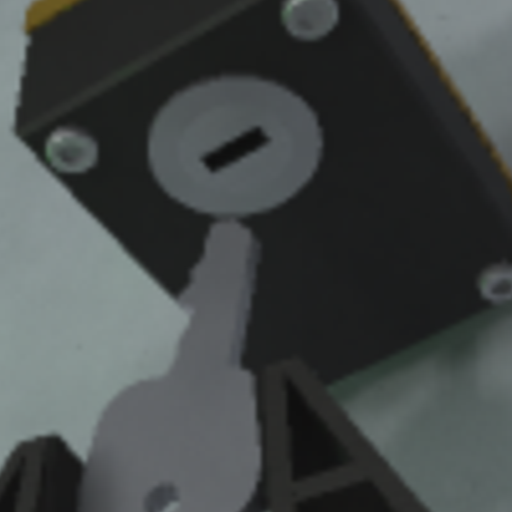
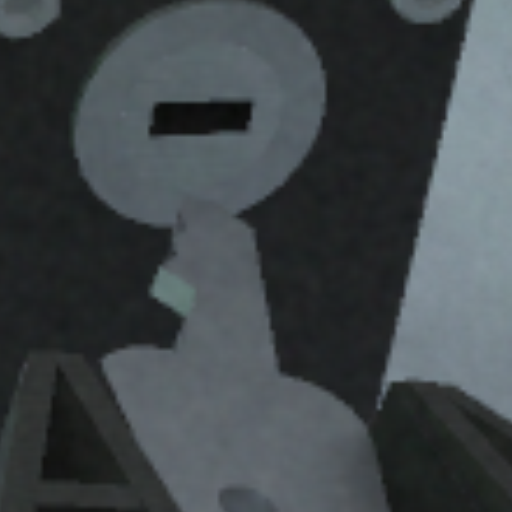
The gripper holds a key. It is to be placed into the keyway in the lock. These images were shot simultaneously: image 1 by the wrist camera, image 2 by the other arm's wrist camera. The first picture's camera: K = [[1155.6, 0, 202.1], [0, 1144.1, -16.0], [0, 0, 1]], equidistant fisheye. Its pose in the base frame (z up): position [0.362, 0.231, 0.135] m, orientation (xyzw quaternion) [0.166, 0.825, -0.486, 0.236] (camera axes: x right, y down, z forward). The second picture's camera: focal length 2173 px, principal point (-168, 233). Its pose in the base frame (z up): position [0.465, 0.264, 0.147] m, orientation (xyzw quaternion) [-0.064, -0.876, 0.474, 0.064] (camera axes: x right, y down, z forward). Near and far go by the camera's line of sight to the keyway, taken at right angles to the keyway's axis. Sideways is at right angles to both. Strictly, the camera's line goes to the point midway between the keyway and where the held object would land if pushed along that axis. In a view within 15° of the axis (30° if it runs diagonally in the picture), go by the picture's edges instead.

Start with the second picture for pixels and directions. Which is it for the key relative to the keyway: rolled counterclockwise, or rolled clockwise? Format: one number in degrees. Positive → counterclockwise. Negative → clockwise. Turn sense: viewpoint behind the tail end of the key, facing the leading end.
-9

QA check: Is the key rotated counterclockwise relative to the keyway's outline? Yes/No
No

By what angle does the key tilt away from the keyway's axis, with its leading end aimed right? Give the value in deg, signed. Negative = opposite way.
11

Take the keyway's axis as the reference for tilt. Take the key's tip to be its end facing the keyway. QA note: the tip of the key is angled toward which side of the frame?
Right

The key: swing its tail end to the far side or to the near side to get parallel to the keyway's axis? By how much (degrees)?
8° to the far side

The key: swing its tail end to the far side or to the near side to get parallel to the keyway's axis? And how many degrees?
8° to the far side
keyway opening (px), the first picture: (235, 149)
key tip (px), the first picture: (228, 227)
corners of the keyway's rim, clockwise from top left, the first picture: (199, 157), (258, 125), (271, 141), (212, 173)
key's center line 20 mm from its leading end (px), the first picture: (201, 358)
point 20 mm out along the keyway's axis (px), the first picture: (247, 254)
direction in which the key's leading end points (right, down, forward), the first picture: [0.16, -0.58, 0.80]
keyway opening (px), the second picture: (201, 117)
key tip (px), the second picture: (195, 211)
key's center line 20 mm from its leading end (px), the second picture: (215, 355)
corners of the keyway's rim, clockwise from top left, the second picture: (153, 103), (253, 99), (248, 132), (148, 136)
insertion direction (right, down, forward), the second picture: [-0.17, -0.54, 0.82]
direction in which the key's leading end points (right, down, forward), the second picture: [0.07, -0.53, 0.84]
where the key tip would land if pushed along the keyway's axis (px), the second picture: (157, 145)
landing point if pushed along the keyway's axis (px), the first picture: (222, 175)
